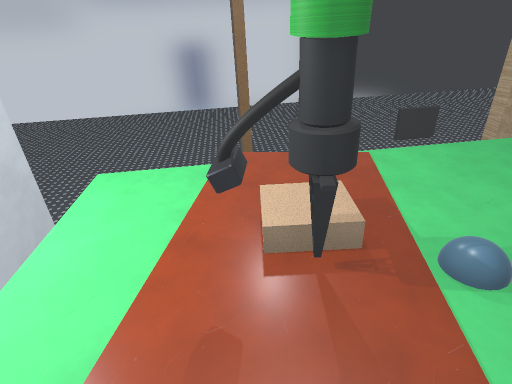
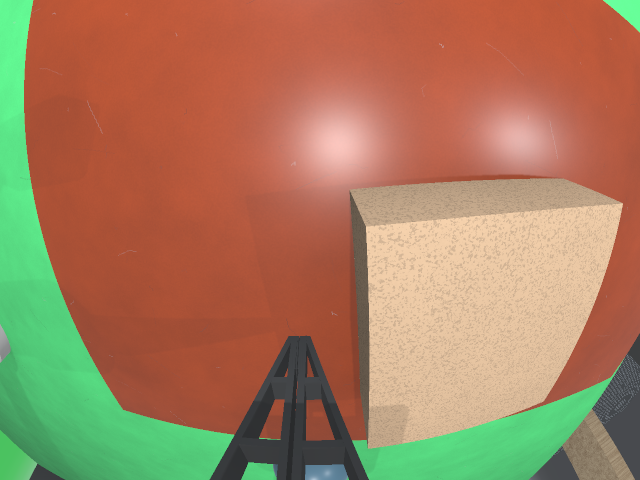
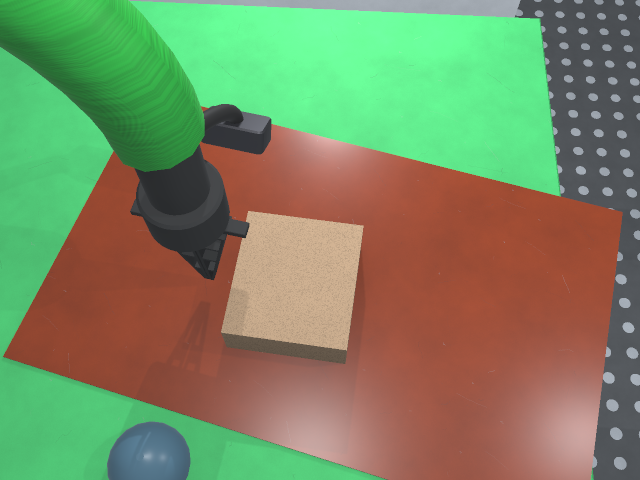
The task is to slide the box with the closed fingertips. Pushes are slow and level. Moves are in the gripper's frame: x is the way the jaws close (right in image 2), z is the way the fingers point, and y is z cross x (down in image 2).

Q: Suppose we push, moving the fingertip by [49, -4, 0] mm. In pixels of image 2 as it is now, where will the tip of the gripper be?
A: [410, 331]

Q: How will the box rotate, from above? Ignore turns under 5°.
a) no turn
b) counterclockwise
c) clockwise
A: a

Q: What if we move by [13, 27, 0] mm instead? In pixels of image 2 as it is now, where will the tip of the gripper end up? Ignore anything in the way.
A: [329, 379]

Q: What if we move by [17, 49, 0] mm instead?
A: [337, 403]

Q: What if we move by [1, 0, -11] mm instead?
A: [302, 359]
